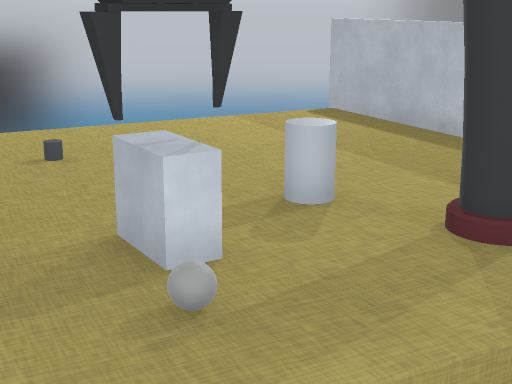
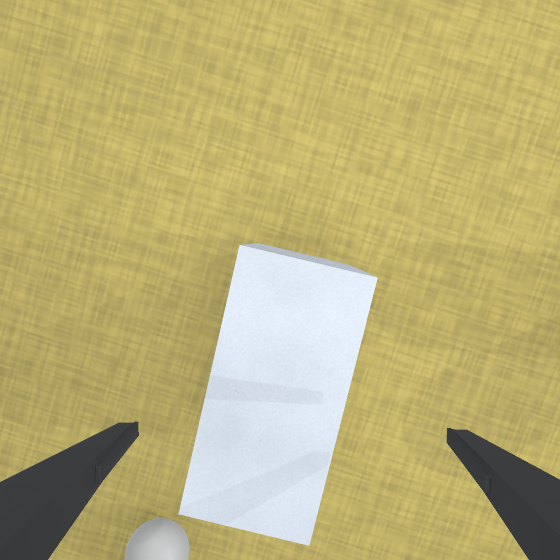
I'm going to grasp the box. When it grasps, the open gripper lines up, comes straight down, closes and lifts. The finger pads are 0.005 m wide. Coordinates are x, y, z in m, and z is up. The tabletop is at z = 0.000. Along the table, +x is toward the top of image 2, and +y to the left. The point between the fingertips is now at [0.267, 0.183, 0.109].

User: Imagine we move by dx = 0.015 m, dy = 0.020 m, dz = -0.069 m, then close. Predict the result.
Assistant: It's held firmly, and lifts cleanly.

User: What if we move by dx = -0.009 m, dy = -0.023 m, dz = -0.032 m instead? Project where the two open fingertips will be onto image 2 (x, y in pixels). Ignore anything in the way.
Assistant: [229, 417] and [480, 422]

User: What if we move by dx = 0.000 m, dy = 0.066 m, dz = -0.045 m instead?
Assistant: [13, 381] and [241, 386]

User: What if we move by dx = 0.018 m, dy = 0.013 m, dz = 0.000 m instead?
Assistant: [94, 368] and [403, 373]

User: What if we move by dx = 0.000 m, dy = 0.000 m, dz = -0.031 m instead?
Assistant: [166, 394] and [418, 399]

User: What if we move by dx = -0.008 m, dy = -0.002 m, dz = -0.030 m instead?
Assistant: [172, 415] and [424, 420]

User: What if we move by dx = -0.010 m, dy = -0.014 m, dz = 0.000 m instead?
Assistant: [186, 459] and [494, 466]

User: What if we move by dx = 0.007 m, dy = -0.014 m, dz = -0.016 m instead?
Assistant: [194, 389] and [474, 394]

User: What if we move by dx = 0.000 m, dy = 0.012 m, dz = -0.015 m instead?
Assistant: [119, 409] and [395, 415]
